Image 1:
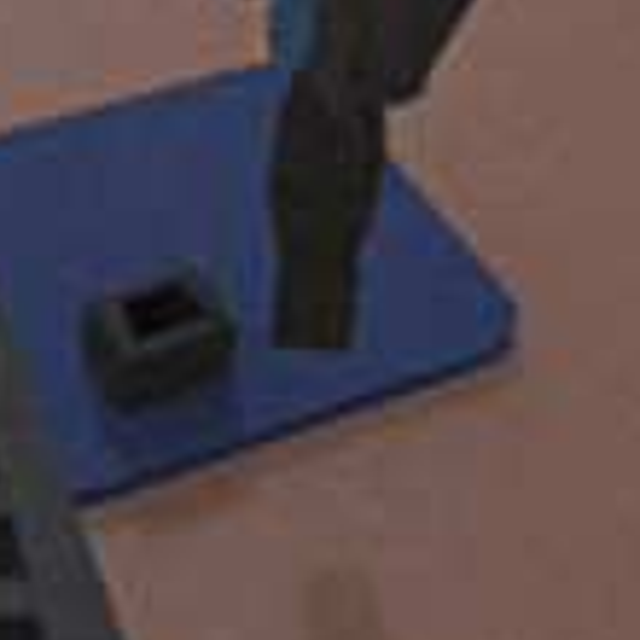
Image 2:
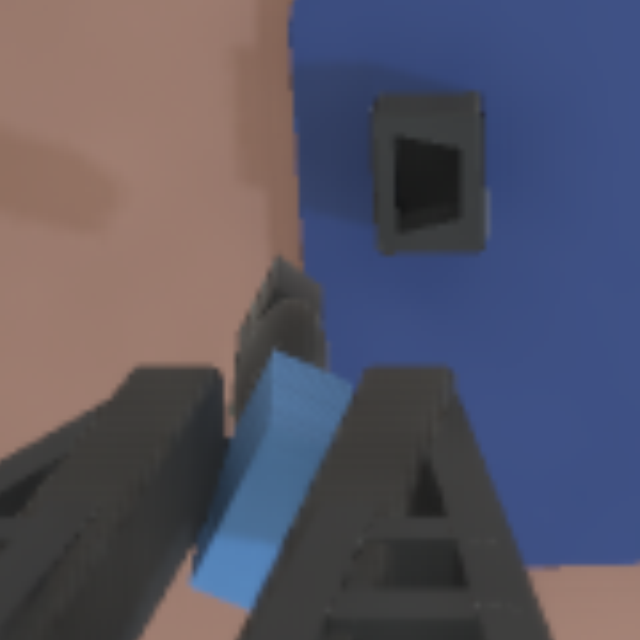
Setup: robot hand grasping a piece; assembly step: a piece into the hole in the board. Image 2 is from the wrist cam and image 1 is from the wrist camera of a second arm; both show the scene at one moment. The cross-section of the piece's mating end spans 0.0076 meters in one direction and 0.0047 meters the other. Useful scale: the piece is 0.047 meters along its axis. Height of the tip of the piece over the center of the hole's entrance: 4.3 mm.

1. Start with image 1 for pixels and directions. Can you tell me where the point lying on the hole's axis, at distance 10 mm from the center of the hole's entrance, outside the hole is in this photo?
(170, 234)
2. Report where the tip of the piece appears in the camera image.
(309, 334)
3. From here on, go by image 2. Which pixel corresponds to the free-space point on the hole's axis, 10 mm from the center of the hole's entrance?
(422, 215)
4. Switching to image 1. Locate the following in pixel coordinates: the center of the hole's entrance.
(161, 309)
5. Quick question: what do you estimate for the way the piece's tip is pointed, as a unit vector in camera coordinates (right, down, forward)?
[-0.07, 0.79, 0.61]
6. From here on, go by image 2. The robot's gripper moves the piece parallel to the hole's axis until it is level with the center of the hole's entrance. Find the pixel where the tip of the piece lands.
(289, 287)
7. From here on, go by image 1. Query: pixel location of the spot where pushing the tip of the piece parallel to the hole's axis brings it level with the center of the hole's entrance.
(303, 366)
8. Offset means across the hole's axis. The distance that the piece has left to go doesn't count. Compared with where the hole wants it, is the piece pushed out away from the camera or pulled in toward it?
Pulled in
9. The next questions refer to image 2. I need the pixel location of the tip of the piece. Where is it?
(283, 302)
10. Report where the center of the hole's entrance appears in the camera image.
(428, 184)
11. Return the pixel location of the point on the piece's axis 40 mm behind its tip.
(273, 480)
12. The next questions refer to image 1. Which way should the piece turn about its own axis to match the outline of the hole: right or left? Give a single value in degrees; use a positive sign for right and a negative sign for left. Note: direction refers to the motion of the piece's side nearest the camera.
28
